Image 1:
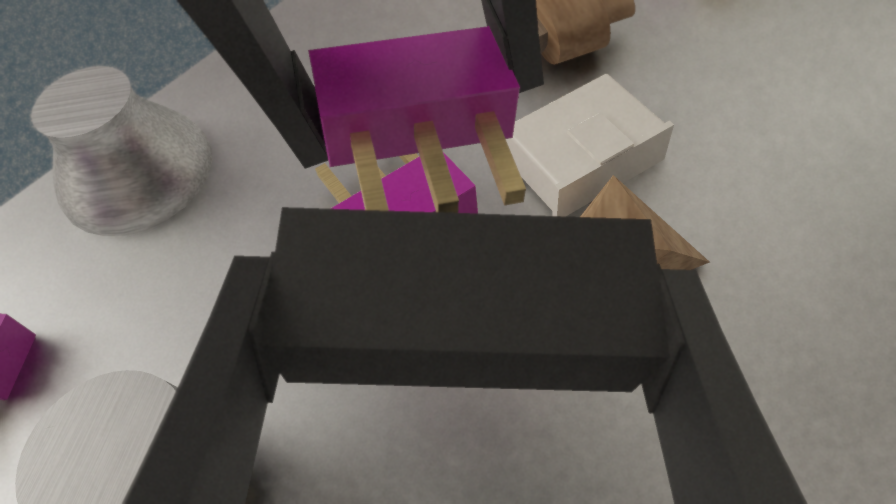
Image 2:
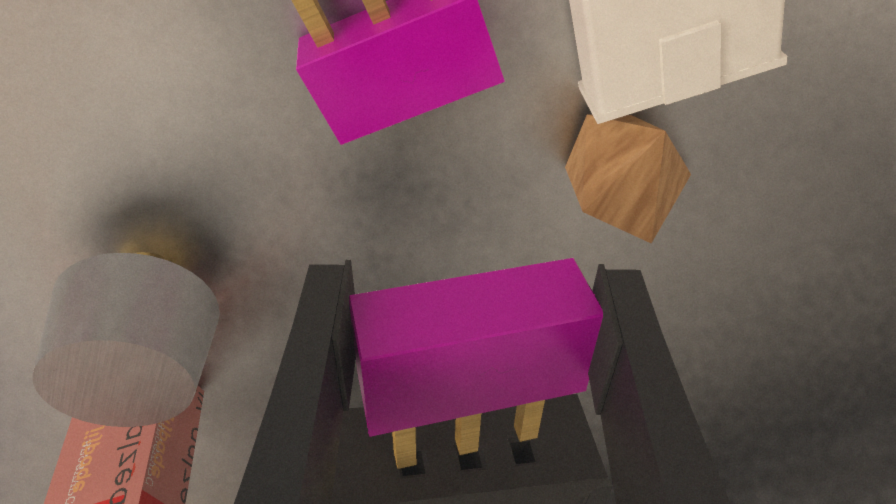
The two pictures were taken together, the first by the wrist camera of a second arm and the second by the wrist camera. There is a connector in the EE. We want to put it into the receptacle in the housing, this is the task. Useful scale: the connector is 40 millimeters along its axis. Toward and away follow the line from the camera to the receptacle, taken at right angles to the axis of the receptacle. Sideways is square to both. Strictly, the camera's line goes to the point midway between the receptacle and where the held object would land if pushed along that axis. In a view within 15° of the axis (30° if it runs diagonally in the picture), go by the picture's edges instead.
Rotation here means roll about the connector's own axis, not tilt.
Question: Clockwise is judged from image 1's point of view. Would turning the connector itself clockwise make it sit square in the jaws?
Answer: no

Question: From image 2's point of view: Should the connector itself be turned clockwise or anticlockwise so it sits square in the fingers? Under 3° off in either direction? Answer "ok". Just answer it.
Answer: clockwise
